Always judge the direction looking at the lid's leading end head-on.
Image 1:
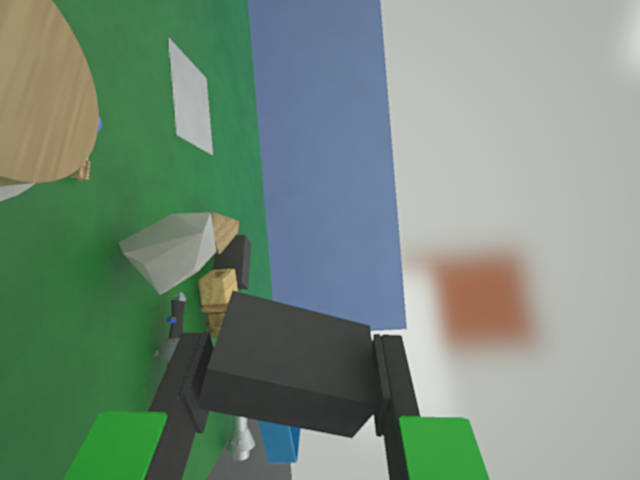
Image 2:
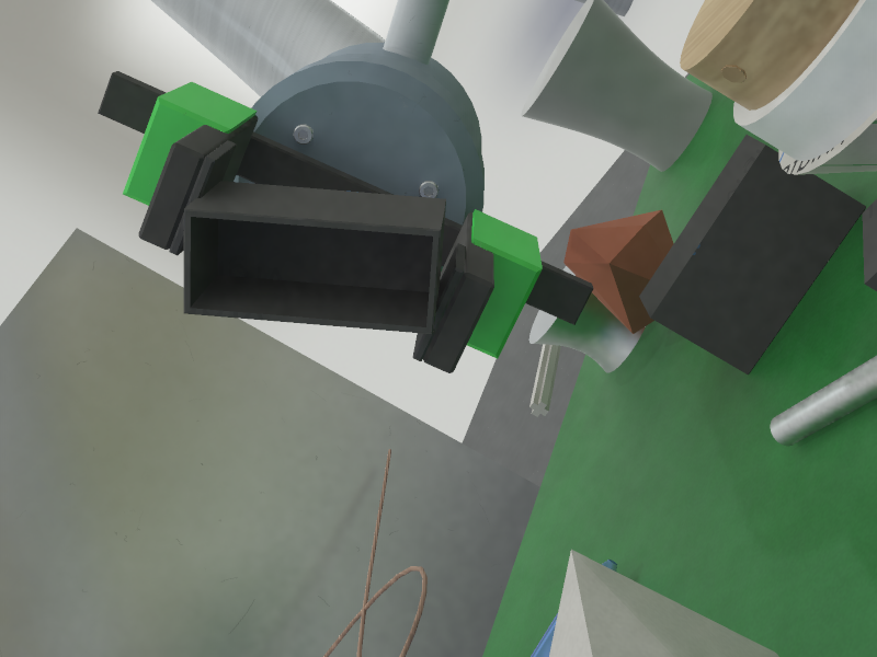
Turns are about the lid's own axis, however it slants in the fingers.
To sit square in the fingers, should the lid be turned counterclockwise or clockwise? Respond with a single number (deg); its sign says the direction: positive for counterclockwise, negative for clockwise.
-20
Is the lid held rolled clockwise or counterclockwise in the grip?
counterclockwise
